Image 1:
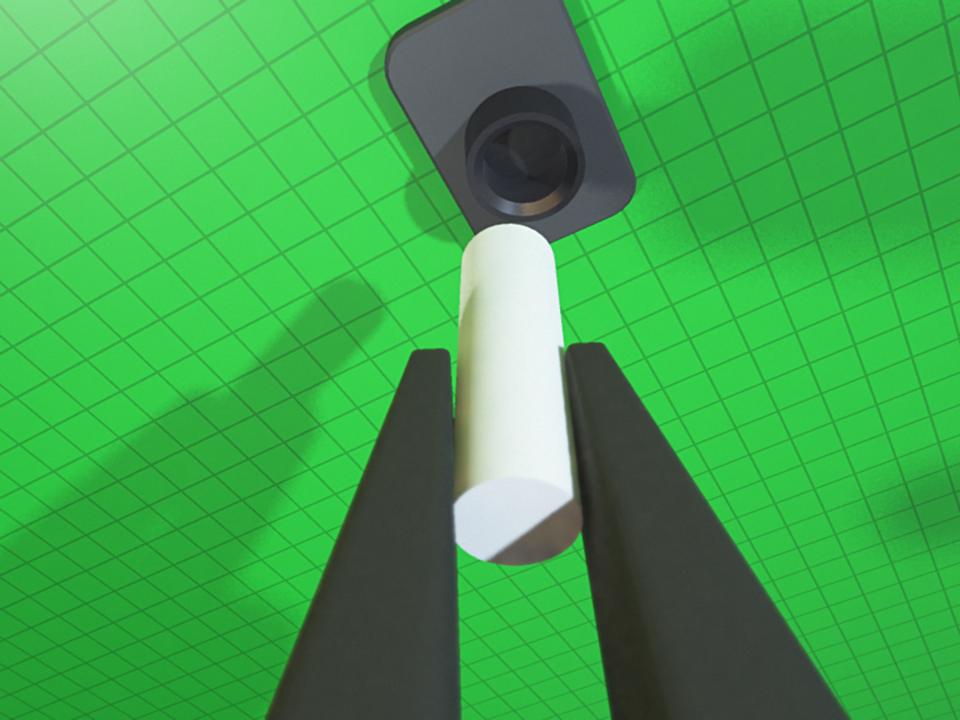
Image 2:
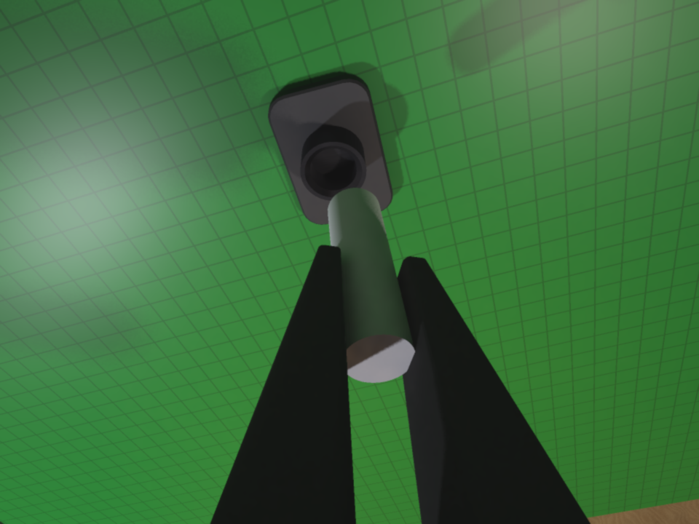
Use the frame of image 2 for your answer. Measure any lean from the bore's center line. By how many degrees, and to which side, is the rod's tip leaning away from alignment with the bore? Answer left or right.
3 degrees, left
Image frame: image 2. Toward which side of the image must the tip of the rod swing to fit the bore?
Right
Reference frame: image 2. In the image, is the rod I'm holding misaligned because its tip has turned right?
No
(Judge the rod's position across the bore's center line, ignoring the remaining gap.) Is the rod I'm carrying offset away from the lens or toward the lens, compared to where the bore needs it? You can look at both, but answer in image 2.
It's offset toward the lens.
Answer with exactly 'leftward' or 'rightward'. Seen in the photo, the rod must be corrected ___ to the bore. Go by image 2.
leftward
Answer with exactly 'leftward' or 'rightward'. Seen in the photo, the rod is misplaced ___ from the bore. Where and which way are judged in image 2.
rightward
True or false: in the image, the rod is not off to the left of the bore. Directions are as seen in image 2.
True
